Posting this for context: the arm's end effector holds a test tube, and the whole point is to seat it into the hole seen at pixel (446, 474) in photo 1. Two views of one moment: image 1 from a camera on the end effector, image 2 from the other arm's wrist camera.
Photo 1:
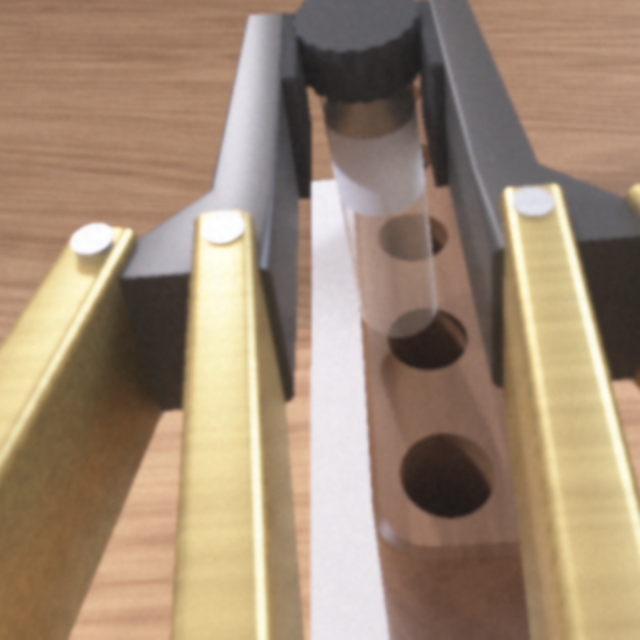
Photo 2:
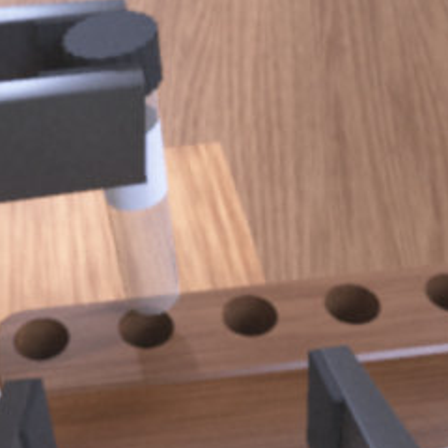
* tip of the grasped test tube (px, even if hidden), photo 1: (398, 307)
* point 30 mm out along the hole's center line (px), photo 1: (441, 366)
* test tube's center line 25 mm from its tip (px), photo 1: (387, 230)
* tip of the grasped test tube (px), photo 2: (152, 297)
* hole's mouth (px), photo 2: (41, 338)
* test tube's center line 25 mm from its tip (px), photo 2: (142, 231)
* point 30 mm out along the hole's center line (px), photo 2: (25, 265)
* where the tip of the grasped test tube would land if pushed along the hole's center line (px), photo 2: (152, 312)
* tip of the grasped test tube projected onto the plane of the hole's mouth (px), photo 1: (400, 329)
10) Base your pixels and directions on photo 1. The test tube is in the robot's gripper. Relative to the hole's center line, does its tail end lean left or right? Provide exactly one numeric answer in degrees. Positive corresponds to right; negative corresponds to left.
-2
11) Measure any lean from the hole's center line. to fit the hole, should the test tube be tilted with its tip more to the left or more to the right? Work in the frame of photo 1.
left
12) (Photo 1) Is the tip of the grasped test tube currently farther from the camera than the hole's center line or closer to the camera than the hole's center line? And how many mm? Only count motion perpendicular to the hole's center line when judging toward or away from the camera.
35.0 mm farther
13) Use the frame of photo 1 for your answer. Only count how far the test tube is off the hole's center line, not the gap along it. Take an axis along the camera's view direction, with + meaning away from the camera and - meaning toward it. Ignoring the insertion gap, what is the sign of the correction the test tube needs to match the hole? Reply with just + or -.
-
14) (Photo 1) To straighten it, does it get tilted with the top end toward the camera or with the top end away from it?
Top away
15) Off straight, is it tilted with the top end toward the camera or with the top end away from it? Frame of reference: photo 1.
Top toward
